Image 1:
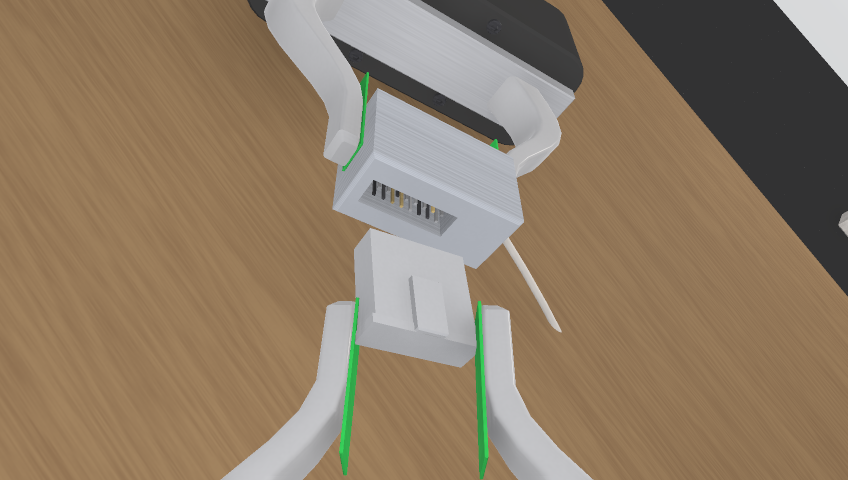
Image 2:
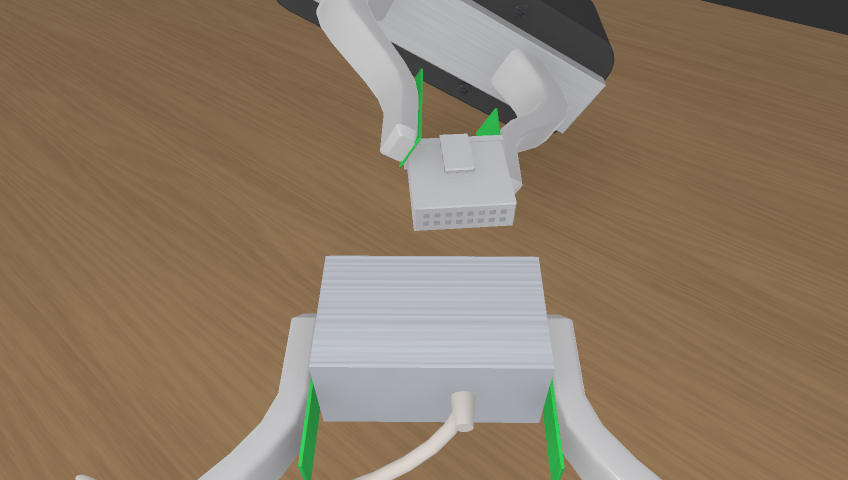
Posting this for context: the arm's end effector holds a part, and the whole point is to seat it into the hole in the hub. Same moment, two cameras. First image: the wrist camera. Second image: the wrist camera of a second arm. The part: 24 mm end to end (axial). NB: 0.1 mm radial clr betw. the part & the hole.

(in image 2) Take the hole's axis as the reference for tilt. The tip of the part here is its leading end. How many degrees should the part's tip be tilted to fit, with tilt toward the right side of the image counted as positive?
-6°
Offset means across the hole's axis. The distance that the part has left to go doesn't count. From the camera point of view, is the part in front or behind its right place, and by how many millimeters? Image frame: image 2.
In front, 2.8 mm
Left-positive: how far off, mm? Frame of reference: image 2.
-1.7 mm
